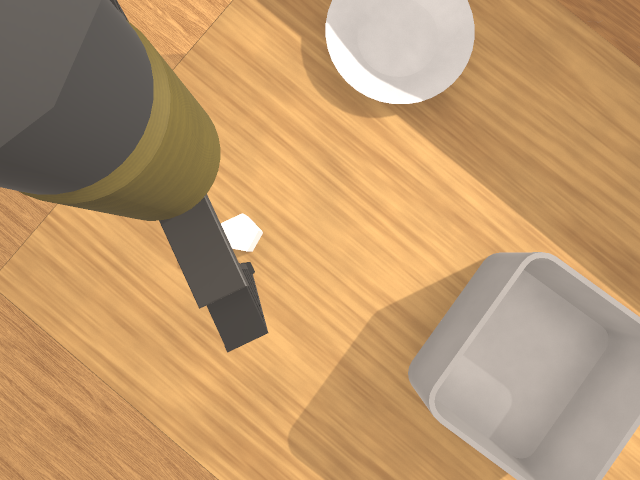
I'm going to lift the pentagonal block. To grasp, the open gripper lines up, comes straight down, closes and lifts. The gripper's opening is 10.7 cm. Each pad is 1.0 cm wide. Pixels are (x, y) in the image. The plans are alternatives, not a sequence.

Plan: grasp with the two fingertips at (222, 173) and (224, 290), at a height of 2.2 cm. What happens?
It's held firmly, and lifts cleanly.

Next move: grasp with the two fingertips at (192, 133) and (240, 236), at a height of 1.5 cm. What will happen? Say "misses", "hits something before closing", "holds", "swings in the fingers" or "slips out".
hits something before closing

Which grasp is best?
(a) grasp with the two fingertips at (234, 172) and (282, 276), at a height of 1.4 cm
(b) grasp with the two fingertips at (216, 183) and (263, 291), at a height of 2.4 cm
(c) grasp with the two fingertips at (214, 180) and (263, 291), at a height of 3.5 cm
(b)
